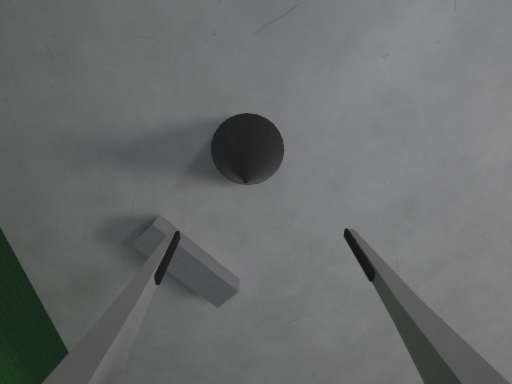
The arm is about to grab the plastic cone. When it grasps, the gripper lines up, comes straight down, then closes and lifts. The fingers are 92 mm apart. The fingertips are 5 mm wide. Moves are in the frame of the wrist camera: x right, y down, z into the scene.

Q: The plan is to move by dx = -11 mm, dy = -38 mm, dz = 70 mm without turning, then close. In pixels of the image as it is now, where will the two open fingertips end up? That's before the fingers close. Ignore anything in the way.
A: (190, 174) and (302, 173)

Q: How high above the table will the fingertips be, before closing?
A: 75 mm

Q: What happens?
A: It's held firmly, and lifts cleanly.
